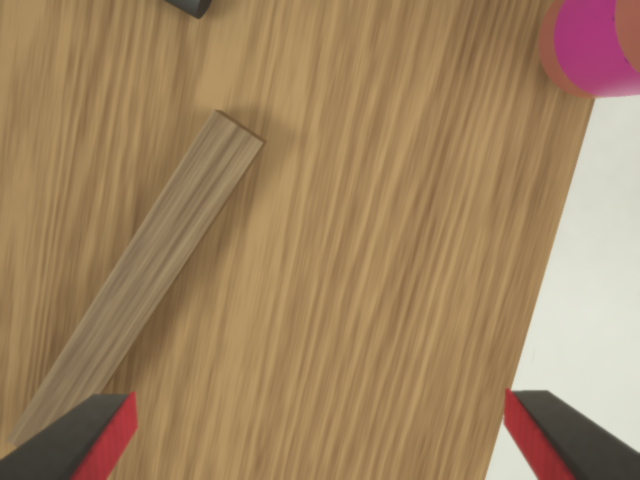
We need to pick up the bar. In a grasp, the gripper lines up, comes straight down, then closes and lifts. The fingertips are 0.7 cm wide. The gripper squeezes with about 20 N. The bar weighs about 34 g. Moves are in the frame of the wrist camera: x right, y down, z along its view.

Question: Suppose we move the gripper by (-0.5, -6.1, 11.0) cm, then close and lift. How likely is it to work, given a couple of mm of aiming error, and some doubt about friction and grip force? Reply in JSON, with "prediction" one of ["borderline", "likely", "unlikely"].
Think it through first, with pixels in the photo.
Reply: Open fingertips: (214, 162) and (399, 161)
Their height above the table: 0.6 cm
Way in: a finger hits the bar at (208, 174).
Answer: {"prediction": "unlikely"}

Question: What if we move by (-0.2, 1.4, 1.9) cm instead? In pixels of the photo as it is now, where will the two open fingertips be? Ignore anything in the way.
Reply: (153, 451) and (468, 448)

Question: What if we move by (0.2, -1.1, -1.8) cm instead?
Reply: (113, 374) and (550, 370)
